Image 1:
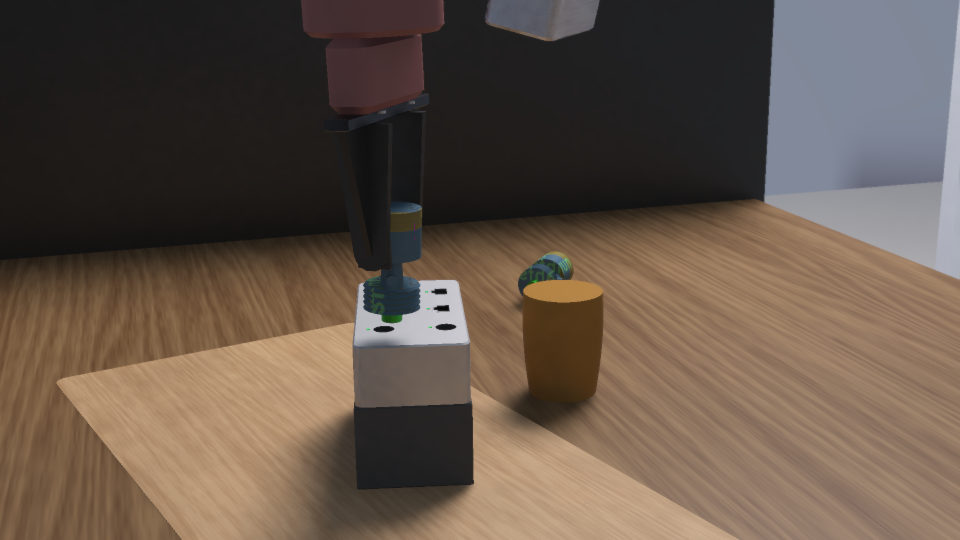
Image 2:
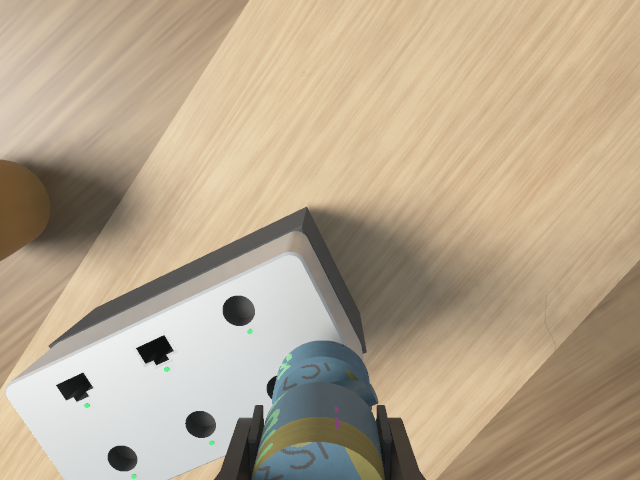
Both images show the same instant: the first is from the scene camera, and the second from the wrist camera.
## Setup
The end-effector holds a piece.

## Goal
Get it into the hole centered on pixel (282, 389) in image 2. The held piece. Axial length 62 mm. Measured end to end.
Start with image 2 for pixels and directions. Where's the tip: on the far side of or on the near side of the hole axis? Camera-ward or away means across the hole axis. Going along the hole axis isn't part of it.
Near side

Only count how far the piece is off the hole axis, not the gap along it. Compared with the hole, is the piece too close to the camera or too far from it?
Too close

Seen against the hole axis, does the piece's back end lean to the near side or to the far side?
Near side

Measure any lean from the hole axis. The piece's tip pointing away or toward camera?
away

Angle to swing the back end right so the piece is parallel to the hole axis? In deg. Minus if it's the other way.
+1
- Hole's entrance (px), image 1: (383, 329)
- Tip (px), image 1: (391, 320)
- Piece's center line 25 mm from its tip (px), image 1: (391, 275)
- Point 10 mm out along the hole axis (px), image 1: (383, 311)
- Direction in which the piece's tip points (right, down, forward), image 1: [-0.02, 0.96, 0.26]
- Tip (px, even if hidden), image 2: (323, 373)
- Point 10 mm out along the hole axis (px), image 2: (279, 404)
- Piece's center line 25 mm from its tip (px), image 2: (321, 413)
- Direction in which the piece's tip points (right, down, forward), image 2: [0.03, -0.20, 0.98]
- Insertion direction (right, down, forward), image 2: [0.01, -0.23, 0.97]
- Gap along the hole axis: 11.2 mm
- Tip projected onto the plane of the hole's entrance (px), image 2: (323, 357)
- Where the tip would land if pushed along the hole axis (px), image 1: (392, 340)

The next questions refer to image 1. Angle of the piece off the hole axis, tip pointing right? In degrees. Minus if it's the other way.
-2

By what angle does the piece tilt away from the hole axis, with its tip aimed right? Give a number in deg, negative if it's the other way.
-2
